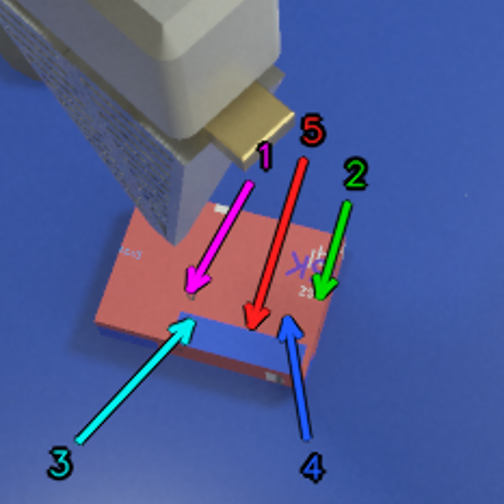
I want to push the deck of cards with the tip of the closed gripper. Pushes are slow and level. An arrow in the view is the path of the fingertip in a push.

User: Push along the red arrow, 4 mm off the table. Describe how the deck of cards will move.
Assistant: It slides, and turns clockwise by about 40° (seen from above).
